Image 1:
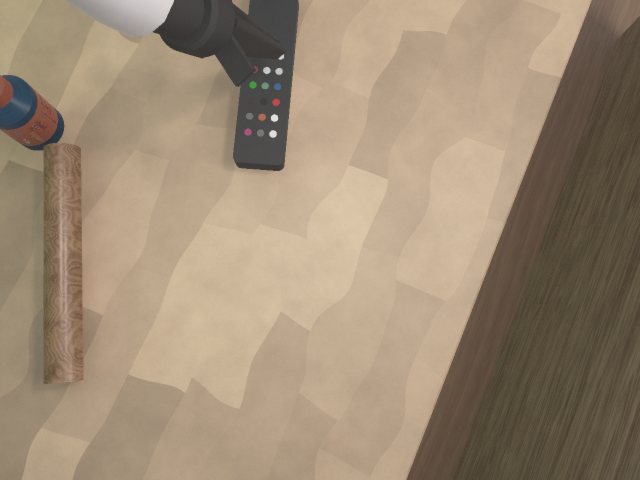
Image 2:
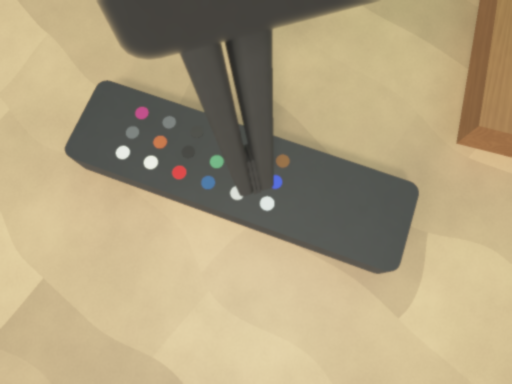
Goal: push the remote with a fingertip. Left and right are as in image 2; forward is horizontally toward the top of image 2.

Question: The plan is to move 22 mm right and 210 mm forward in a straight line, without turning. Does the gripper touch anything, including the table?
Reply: Yes.
